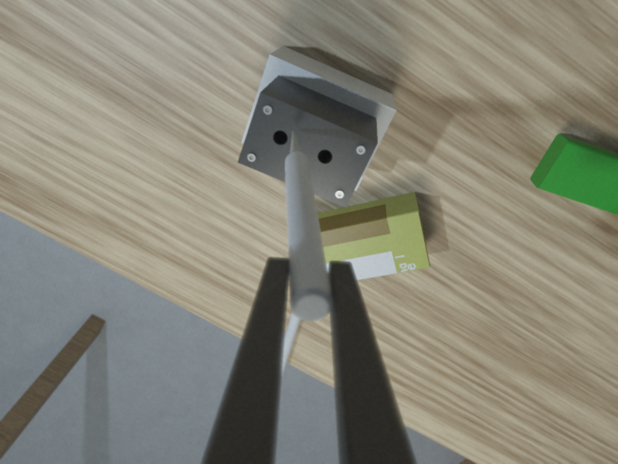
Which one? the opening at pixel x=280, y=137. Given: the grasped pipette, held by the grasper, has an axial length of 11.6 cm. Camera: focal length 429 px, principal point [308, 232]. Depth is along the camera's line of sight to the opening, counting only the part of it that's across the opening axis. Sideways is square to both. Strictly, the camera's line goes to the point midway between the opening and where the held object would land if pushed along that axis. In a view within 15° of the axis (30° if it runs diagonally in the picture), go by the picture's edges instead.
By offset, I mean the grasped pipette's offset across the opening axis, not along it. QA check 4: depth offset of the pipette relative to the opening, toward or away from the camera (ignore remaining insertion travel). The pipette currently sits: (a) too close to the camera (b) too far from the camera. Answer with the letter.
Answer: a
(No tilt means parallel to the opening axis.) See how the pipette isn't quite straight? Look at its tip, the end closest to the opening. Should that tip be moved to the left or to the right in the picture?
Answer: Right
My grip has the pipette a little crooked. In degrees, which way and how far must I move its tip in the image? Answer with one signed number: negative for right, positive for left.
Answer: -9°
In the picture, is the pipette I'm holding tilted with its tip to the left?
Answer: Yes
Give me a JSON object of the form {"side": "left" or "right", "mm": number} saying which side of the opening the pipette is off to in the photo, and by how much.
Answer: {"side": "right", "mm": 3.6}
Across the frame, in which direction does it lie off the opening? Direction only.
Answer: right
